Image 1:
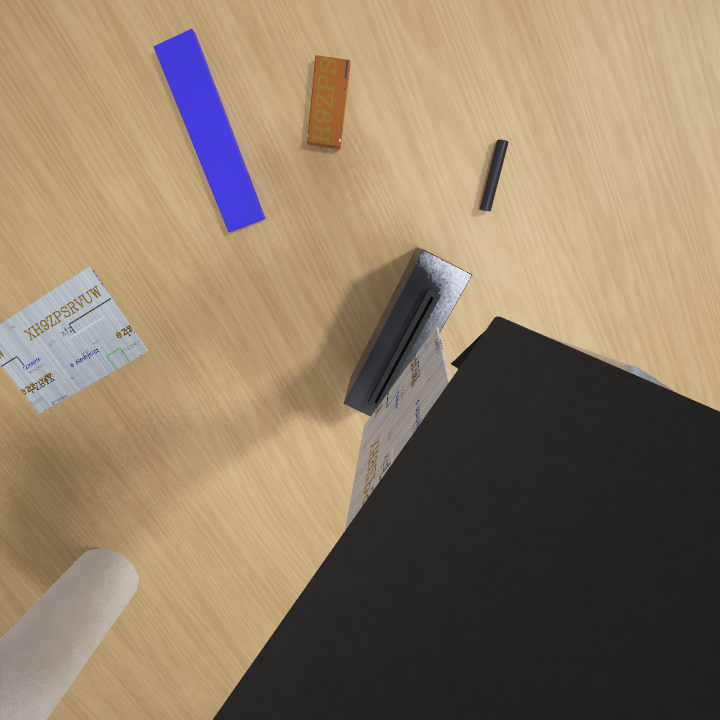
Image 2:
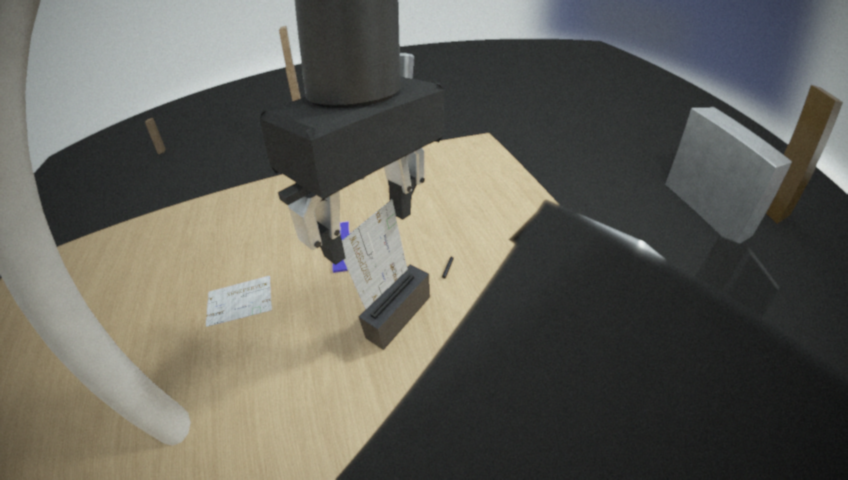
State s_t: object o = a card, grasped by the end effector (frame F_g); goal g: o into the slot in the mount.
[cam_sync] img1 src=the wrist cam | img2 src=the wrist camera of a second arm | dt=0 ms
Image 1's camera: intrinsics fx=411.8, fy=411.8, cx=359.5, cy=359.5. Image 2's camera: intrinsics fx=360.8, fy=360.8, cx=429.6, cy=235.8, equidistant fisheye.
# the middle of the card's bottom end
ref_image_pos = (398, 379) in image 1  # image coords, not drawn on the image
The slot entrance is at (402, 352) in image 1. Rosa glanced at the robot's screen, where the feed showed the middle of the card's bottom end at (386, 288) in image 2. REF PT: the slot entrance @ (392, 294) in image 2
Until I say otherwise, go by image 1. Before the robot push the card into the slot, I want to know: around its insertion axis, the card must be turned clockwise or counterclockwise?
Counterclockwise
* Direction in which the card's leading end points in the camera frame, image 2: [0.09, 0.66, 0.74]
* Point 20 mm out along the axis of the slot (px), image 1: (404, 365)
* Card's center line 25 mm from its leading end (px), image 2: (381, 272)
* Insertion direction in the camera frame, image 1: [0.06, -0.28, 0.96]
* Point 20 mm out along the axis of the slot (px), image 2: (390, 280)
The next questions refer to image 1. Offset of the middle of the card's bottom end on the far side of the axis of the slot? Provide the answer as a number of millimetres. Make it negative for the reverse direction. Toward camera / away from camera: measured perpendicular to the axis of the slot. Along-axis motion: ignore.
6.7
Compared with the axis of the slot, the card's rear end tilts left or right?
Left
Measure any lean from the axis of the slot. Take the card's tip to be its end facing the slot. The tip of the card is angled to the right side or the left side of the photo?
It is angled to the right side.
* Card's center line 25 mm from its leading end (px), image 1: (397, 409)
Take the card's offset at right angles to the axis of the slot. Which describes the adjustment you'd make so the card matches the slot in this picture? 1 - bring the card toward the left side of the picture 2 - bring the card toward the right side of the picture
2
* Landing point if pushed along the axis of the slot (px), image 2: (389, 299)
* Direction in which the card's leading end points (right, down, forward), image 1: [0.10, -0.38, 0.92]
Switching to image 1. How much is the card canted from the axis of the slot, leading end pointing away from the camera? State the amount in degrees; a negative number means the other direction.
-5.4
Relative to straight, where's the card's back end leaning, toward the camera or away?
It's leaning away from the camera.
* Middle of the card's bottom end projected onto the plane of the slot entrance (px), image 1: (397, 367)
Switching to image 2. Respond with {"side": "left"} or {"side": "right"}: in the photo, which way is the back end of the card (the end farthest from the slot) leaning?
{"side": "left"}
